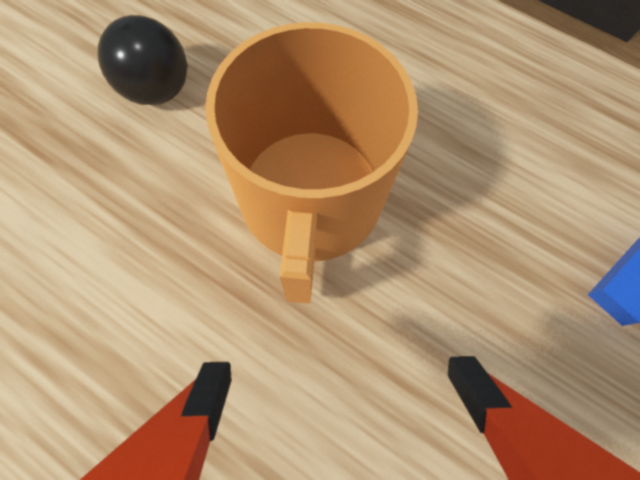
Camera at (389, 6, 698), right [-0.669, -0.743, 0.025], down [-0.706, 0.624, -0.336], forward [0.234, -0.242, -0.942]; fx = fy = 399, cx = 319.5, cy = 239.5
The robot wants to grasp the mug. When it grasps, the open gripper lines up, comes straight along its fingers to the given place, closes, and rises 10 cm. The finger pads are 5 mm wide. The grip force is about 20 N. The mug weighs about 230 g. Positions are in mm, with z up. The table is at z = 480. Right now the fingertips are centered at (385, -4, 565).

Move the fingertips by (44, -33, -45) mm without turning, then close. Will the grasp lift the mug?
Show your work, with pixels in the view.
Open fingertips: (247, 250) and (393, 248)
Their height above the table: 40 mm
Way in: clear.
The fingers overlap it by 37 mm from their tips.
Width at the pads: 11 mm
Once gripped, the pads press on it head-on.
Weight: about 230 g
Center of mass: (310, 173)
The pads can hold that.
Answer: Yes.

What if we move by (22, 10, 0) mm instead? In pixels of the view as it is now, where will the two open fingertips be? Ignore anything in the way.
(166, 338) and (378, 334)

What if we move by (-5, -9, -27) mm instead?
(271, 366) and (450, 362)

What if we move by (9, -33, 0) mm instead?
(292, 283) and (491, 280)

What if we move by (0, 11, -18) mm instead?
(216, 394) and (411, 389)
